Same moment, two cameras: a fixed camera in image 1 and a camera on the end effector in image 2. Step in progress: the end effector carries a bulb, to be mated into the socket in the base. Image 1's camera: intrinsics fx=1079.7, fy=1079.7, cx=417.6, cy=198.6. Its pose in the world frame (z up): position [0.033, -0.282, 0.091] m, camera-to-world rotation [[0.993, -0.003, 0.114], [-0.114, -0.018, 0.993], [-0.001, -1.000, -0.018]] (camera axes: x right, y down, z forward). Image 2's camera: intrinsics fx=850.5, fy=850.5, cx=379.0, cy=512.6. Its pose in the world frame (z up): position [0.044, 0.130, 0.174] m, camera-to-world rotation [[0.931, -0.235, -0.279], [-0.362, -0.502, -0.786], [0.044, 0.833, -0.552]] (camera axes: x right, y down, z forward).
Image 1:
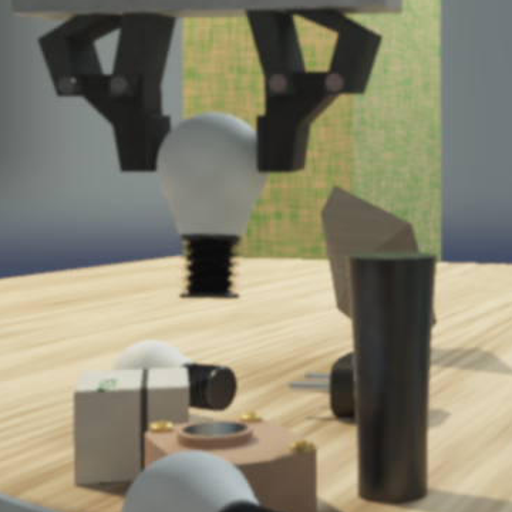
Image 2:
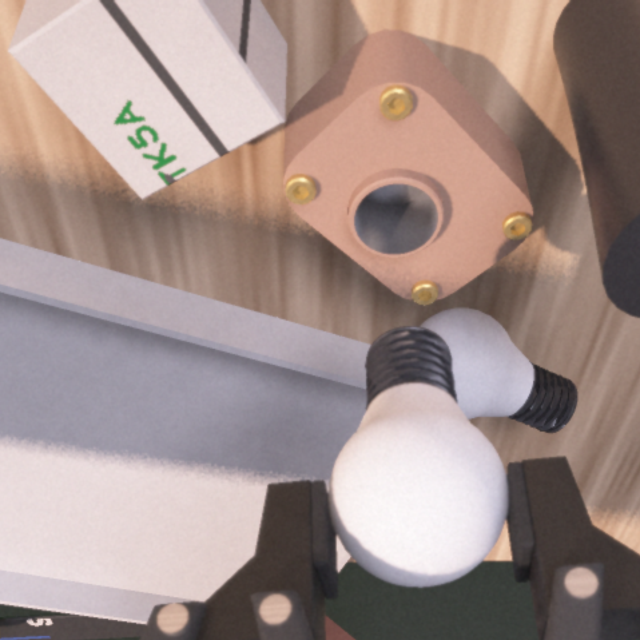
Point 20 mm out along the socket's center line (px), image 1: (214, 355)
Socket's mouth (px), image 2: (396, 220)
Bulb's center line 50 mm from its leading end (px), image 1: (214, 115)
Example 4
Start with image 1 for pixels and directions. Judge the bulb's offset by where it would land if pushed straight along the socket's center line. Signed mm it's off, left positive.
1.4 mm
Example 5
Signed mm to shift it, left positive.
-1.4 mm
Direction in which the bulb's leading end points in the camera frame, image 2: [-0.02, -0.76, 0.65]
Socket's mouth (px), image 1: (215, 428)
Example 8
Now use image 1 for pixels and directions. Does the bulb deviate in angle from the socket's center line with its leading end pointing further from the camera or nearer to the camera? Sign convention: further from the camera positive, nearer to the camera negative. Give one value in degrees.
-7
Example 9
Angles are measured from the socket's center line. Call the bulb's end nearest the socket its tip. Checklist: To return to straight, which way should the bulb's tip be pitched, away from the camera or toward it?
The tip should be pitched 7° away from the camera.
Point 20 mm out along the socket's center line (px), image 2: (401, 285)
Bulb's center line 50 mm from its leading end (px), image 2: (423, 566)
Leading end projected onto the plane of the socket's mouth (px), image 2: (397, 236)
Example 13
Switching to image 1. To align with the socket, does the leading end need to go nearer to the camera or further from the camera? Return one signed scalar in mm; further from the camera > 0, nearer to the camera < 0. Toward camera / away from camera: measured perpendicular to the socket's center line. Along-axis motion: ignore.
4.0
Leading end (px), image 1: (209, 298)
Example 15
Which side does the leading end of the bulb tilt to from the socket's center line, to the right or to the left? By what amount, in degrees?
Left, 2 degrees
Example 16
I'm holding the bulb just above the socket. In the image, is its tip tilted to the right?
No
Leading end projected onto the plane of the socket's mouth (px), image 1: (209, 432)
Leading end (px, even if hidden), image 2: (408, 358)
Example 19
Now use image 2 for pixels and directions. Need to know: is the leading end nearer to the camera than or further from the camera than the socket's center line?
Further
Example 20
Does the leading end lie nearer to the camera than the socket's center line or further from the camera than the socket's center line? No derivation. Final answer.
Further
